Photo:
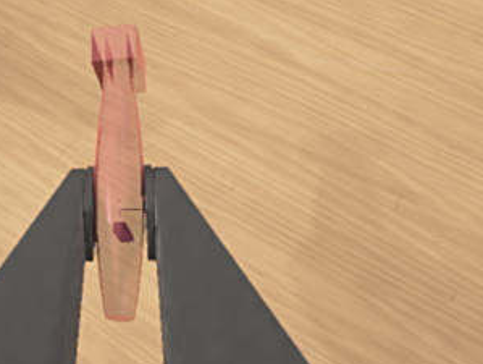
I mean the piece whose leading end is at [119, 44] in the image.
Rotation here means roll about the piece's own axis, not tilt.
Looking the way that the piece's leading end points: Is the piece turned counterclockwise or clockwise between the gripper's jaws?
counterclockwise
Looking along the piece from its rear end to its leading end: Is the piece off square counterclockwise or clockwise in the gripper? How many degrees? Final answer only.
7° counterclockwise
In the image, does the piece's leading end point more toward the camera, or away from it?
away
